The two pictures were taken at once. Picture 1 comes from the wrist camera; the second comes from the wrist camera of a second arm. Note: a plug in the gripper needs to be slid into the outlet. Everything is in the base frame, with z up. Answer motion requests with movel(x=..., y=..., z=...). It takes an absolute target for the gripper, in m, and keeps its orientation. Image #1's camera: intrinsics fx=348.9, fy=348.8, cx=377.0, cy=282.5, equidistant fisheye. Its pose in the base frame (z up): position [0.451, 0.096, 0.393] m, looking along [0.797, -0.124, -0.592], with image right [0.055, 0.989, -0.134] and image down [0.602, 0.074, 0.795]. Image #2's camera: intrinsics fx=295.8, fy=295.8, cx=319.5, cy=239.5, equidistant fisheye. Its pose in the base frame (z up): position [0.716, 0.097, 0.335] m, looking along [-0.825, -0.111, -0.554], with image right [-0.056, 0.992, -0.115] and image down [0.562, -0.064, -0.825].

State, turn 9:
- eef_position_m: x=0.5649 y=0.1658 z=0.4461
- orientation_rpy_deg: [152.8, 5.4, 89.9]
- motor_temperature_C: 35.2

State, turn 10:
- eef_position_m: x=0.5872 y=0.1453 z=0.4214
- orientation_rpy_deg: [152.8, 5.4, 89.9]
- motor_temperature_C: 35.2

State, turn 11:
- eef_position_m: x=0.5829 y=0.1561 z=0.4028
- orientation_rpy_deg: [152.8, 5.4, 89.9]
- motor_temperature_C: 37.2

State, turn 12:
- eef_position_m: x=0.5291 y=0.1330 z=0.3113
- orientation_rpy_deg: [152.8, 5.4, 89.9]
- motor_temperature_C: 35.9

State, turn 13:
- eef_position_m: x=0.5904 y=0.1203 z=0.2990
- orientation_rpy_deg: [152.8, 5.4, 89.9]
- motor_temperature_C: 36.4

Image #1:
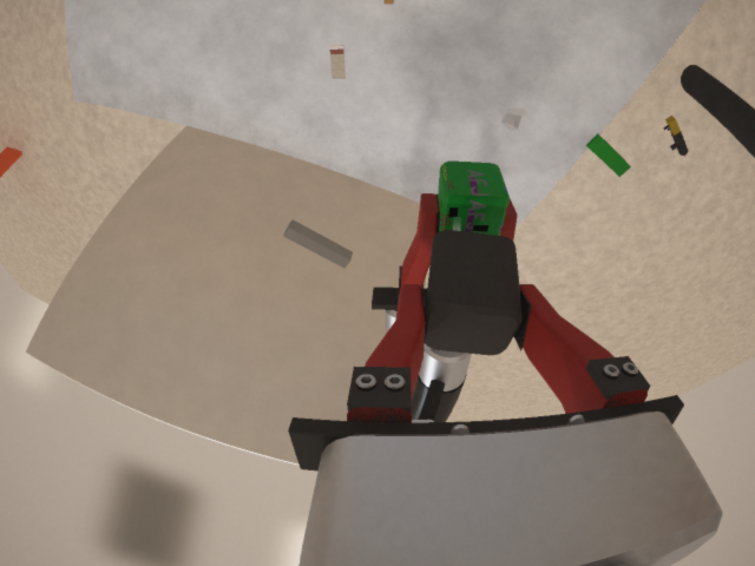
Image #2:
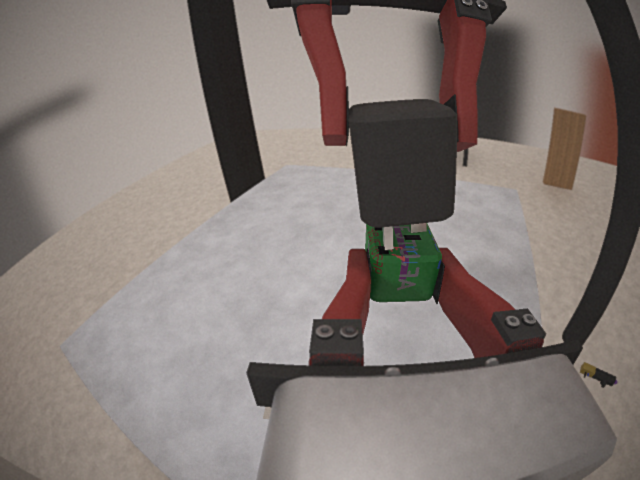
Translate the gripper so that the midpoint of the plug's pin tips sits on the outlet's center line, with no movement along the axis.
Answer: movel(x=0.5878, y=0.1186, z=0.2991)
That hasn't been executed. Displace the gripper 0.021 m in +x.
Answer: movel(x=0.6114, y=0.1203, z=0.2990)
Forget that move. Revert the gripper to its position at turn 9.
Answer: movel(x=0.5649, y=0.1658, z=0.4461)
